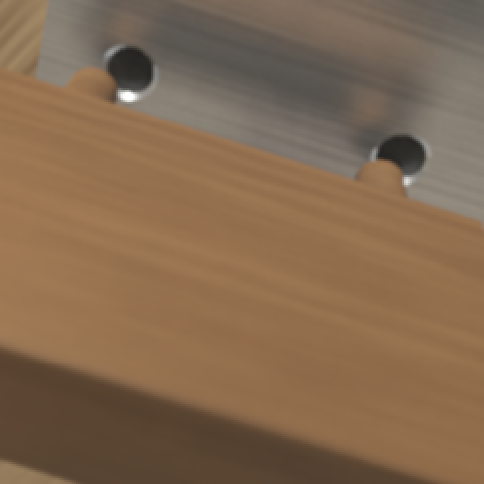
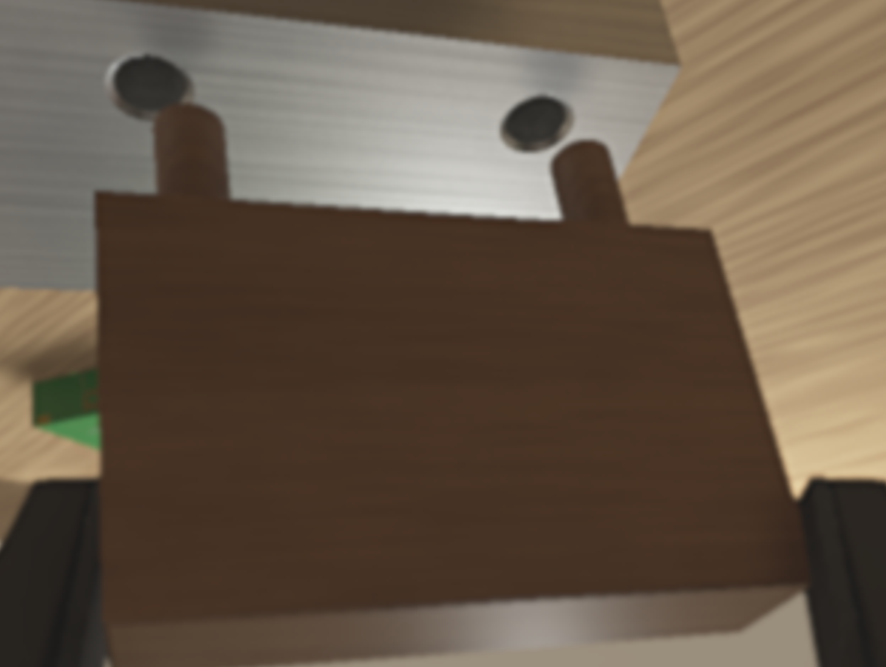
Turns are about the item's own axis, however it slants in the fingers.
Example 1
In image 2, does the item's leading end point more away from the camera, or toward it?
Away
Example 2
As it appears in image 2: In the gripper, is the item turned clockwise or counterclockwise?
Clockwise
